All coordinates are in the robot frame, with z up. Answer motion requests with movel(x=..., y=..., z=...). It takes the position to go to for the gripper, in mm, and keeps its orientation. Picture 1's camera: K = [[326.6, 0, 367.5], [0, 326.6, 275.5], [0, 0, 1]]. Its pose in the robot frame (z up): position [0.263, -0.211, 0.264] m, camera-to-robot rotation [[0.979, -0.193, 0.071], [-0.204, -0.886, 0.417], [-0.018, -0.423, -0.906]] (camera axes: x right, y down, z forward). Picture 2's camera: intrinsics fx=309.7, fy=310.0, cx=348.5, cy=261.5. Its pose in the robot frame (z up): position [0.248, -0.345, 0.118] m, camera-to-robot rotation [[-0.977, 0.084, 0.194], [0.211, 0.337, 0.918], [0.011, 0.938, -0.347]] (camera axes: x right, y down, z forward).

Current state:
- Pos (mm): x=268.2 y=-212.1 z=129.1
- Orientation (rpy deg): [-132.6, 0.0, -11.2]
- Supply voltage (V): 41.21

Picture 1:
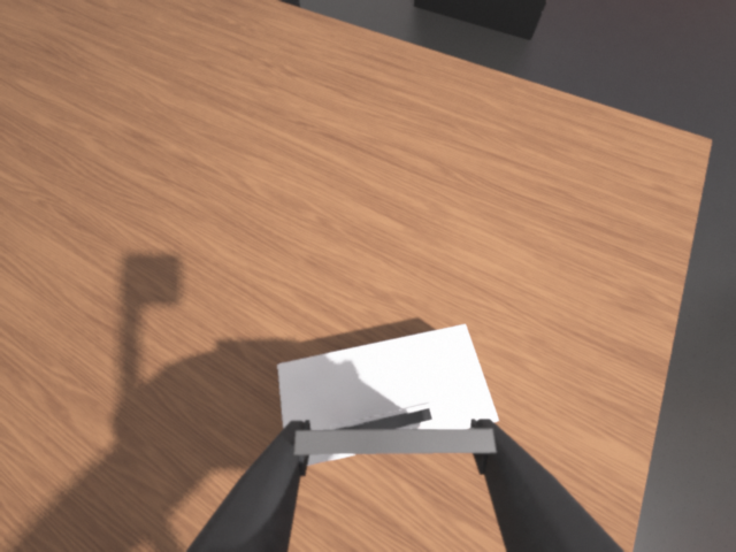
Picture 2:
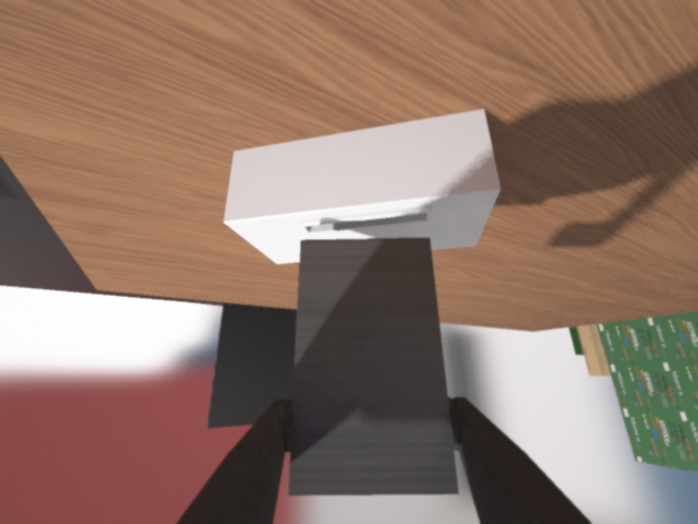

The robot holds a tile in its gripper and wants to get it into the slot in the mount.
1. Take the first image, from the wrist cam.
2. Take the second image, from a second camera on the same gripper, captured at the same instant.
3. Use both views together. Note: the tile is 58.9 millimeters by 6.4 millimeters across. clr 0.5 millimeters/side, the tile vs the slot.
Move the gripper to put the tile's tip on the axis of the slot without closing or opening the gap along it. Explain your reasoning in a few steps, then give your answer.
Now at x=268.2 y=-212.1 z=129.1
Move by x=1.0 y=5.5 z=0.0
x: 268.2 + 1.0 = 269.2
y: -212.1 + 5.5 = -206.6
z: 129.1 + 0.0 = 129.1
Answer: movel(x=269.2, y=-206.6, z=129.1)
